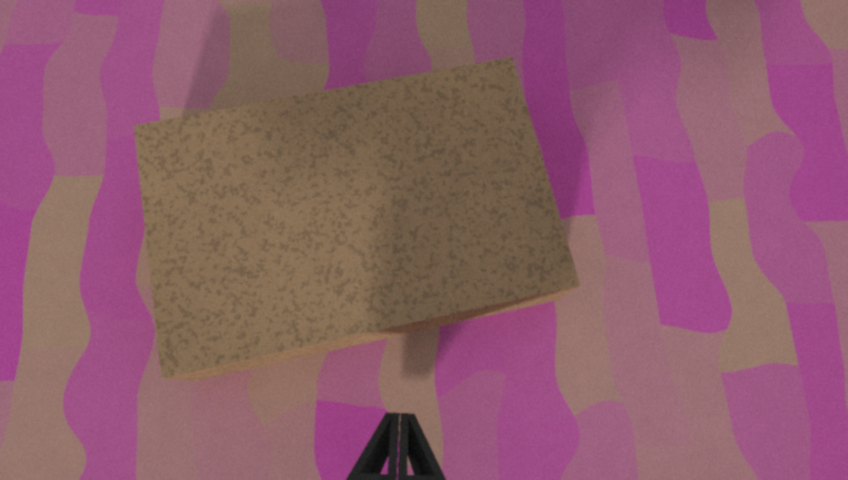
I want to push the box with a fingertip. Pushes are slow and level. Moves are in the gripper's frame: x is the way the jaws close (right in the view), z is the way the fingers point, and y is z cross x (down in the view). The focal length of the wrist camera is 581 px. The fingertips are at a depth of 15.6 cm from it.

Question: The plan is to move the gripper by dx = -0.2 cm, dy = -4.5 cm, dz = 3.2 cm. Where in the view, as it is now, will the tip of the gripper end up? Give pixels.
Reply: (402, 232)

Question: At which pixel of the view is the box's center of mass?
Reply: (355, 217)

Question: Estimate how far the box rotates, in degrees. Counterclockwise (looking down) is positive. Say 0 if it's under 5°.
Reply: 16

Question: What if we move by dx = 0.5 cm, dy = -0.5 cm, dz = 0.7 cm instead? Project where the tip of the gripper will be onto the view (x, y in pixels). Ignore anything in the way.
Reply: (418, 399)
